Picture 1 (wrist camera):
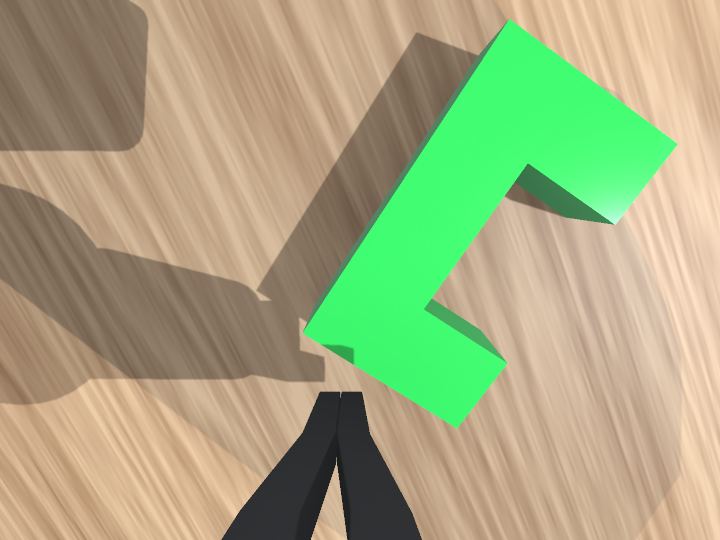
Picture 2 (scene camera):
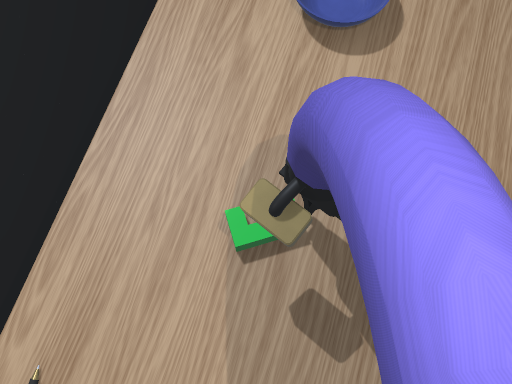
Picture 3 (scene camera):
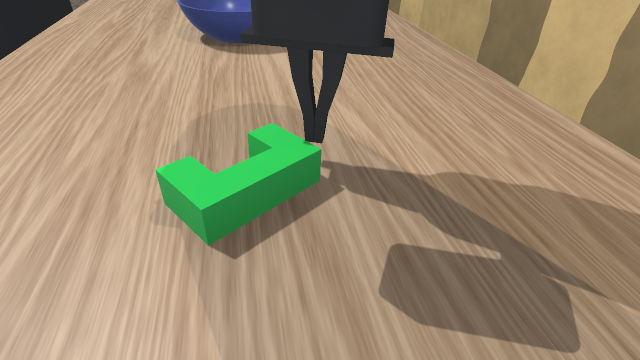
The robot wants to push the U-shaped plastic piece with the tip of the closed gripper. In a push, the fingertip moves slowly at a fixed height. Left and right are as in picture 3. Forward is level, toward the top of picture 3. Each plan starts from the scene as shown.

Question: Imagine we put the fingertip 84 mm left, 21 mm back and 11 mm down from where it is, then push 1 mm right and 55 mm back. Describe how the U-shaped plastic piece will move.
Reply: It slides, and turns counterclockwise by about 40° (seen from above).

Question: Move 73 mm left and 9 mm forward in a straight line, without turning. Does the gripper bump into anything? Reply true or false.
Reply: true

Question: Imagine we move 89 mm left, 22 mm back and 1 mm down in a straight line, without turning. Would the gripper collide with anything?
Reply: Yes.

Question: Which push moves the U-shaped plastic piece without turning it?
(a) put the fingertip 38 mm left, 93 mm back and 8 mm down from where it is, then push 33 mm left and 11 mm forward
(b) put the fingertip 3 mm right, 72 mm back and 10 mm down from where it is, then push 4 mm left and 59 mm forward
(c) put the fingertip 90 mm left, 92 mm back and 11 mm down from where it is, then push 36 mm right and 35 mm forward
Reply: (c)

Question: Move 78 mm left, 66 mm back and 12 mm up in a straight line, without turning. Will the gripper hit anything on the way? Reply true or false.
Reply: true

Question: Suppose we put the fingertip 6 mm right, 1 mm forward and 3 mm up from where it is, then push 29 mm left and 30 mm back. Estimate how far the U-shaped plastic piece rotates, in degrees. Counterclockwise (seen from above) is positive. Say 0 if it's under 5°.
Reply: 0

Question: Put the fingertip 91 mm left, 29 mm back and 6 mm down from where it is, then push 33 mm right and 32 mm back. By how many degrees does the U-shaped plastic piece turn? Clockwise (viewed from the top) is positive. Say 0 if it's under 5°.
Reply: -30

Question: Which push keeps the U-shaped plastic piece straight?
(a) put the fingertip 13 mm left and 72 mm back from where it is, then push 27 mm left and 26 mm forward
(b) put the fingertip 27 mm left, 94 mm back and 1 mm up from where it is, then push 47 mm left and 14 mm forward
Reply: (a)

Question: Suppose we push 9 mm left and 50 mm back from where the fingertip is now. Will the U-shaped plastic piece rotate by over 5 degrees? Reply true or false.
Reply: true

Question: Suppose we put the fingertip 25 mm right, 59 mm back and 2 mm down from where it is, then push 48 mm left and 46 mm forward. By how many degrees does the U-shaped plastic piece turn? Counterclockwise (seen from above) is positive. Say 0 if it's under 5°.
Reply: 31

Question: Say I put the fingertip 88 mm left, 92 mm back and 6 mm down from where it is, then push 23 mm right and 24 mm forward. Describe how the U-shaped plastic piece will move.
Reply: It slides along with almost no turn.

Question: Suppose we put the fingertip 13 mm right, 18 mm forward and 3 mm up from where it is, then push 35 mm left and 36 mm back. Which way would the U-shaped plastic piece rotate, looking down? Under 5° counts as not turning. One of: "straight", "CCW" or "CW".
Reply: straight
